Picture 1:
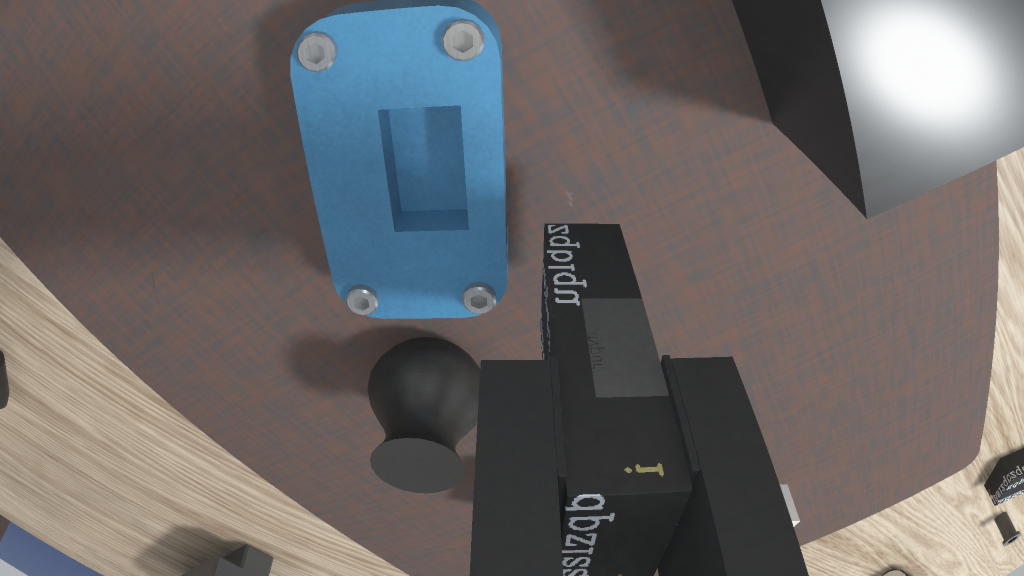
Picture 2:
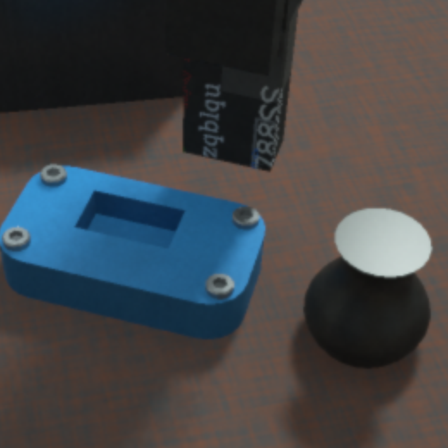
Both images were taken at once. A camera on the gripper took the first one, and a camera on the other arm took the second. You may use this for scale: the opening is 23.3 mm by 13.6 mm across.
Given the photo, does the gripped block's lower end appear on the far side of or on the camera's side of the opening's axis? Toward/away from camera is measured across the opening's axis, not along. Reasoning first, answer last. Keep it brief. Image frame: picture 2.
Picture 2: tip at (233, 146), opening at (130, 218)
Picture 1: tip at (577, 278), opening at (425, 172)
Let g be the gap along the axis, d the offset away from picture 2's camera, and s the offset to the right in picture 2
s ≈ 24.7 mm
In picture 2 it looks 16.9 mm out along the axis: 0.72 g + 0.69 d - 0.05 s = 16.9
In picture 1 it looks 9.6 mm out along the axis: 0.44 g - 0.54 d + 0.71 s = 9.6
Solving: g = 6.2 mm, d = 19.8 mm
So: Far side

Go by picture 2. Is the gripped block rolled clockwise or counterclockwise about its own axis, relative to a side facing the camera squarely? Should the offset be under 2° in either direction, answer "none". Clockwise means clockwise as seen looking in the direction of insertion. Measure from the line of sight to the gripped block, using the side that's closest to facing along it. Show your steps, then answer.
Across its tip, its midline runs from (190, 136) to (276, 156)
Square to the camera, that would run from (188, 143) to (278, 149)
So it's rolled about 14° clockwise
So: Clockwise

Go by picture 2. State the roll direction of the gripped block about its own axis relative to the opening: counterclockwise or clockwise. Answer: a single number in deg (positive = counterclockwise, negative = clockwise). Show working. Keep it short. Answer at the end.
Across its tip, its midline runs from (190, 136) to (276, 156)
Matched to the opening, that would run from (190, 137) to (277, 155)
So it's rolled about 1° clockwise
So: -1
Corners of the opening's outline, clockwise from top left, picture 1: (377, 109), (460, 105), (469, 229), (394, 232)
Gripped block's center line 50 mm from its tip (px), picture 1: (614, 535)
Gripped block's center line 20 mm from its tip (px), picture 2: (237, 78)
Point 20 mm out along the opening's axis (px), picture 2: (127, 153)
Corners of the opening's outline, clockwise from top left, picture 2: (94, 190), (185, 210), (168, 248), (74, 227)
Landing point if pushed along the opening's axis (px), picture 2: (231, 165)
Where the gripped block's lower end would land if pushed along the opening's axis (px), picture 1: (574, 258)
